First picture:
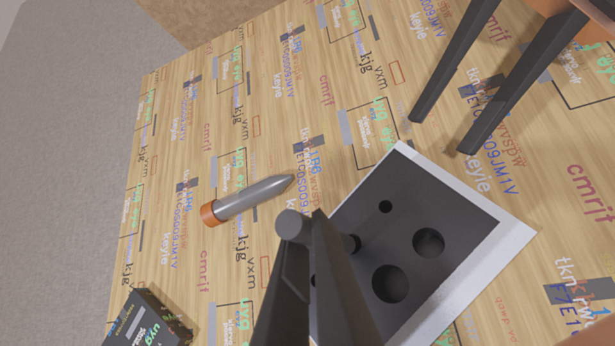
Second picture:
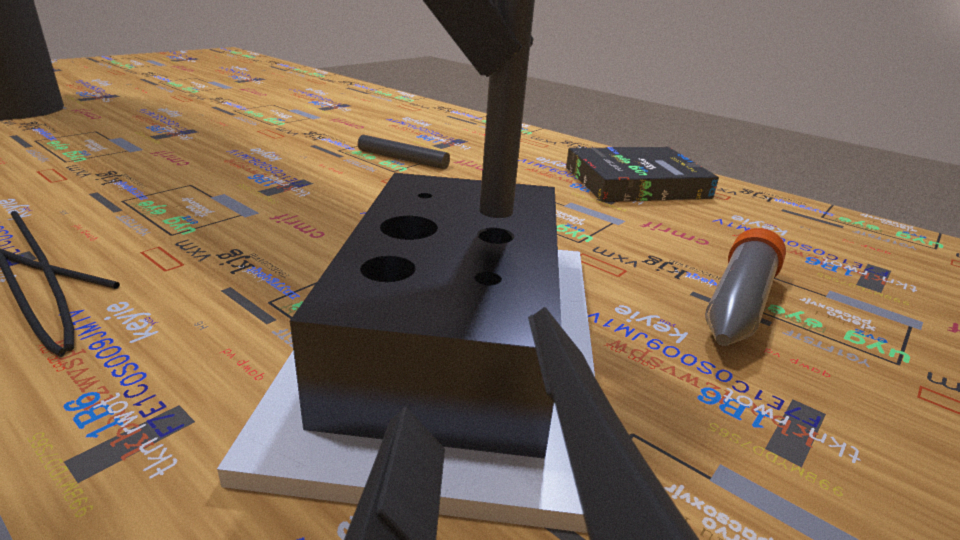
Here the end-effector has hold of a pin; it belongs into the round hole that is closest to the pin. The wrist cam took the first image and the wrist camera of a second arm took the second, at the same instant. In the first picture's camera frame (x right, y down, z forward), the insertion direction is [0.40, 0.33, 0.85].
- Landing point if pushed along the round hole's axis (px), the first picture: [349, 246]
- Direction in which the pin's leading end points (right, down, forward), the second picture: [-0.07, 0.88, 0.47]
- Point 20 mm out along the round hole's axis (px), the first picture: [342, 239]
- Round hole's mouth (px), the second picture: [495, 235]
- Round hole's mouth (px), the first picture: [350, 243]
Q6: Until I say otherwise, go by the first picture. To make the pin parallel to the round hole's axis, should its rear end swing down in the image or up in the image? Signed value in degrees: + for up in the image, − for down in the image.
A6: 1
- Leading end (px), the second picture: [496, 211]
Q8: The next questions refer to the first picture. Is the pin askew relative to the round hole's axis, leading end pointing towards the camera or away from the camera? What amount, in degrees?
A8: Towards, 1 degree
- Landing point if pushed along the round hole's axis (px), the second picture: [494, 233]
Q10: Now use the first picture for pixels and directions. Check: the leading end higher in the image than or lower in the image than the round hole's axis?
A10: Lower
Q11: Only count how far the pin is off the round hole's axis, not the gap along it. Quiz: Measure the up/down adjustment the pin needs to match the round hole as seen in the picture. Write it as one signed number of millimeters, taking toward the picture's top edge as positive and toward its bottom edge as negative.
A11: +2 mm
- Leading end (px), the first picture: [345, 245]
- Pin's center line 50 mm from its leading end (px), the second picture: [507, 77]
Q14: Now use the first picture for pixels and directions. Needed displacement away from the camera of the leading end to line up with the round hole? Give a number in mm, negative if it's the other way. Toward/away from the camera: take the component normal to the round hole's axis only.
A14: 0
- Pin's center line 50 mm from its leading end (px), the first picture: [315, 233]
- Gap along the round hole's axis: 9 mm
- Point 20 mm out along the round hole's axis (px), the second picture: [499, 187]
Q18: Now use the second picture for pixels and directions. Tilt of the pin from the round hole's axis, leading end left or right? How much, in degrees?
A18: Left, 1 degree
